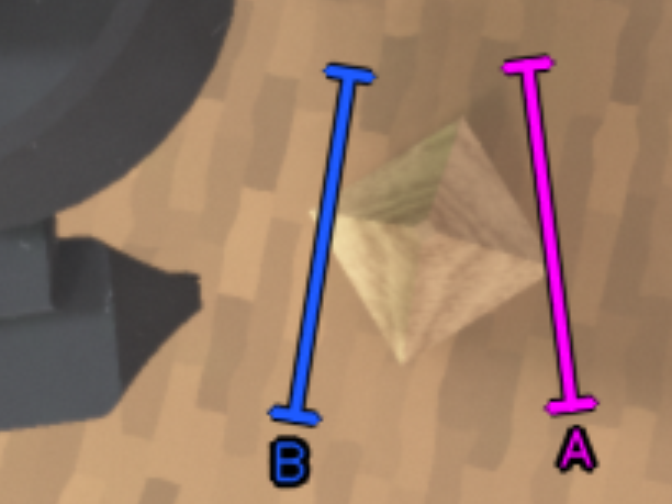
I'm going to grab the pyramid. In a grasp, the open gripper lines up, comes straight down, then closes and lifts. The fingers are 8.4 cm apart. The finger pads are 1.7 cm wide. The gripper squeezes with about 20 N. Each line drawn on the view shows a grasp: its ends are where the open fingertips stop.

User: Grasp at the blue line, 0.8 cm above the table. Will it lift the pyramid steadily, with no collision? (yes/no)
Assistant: no
